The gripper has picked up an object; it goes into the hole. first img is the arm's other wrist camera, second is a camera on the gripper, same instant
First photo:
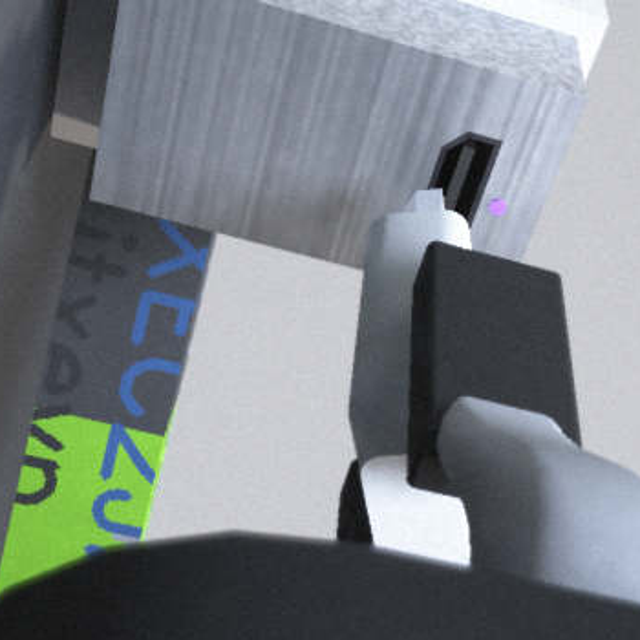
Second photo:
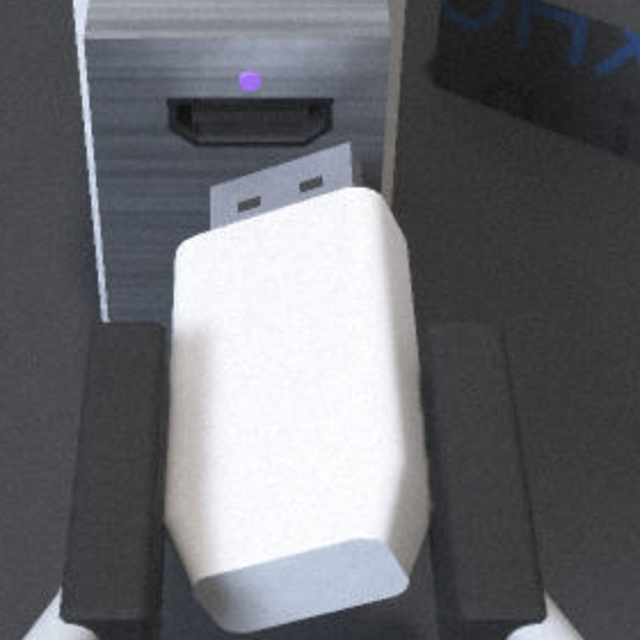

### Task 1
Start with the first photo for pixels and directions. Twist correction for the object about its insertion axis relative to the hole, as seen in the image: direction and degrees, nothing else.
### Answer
clockwise 24°
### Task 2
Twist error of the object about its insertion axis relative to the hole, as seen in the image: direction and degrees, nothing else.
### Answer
counterclockwise 24°
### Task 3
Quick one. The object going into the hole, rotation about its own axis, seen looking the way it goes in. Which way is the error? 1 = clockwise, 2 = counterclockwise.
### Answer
2
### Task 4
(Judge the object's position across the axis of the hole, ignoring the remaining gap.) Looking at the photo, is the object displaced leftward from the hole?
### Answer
Yes
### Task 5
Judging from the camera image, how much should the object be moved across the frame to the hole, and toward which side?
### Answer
2.8 mm toward the right
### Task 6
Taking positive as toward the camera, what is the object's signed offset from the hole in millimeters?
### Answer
-2.9 mm
